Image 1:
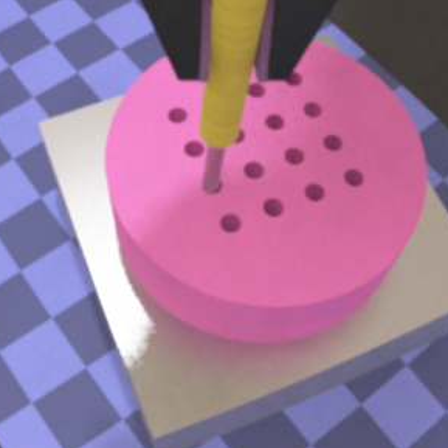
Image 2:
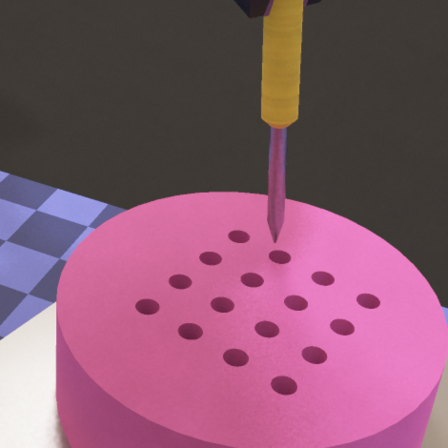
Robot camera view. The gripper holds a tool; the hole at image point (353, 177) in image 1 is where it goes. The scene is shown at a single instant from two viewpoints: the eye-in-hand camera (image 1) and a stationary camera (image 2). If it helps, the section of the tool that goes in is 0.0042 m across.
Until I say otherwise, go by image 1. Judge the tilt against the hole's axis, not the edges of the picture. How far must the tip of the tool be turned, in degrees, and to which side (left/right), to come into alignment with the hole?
4 degrees, right
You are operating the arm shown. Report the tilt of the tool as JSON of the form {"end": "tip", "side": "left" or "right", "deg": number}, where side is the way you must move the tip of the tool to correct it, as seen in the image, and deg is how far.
{"end": "tip", "side": "right", "deg": 4}
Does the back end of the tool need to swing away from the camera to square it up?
Yes
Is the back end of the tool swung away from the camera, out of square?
No
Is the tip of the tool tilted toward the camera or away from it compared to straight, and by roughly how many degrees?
Away from the camera, 6°
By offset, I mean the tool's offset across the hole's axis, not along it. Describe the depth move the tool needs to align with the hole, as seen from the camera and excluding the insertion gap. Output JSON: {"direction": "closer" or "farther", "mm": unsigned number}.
{"direction": "farther", "mm": 17}
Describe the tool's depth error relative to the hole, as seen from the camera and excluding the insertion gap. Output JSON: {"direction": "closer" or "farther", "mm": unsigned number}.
{"direction": "closer", "mm": 17}
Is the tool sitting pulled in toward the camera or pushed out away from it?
Pulled in toward the camera, 17 mm.
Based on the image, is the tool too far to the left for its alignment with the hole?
Yes
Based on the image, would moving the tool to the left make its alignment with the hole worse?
Yes
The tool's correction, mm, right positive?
36 mm
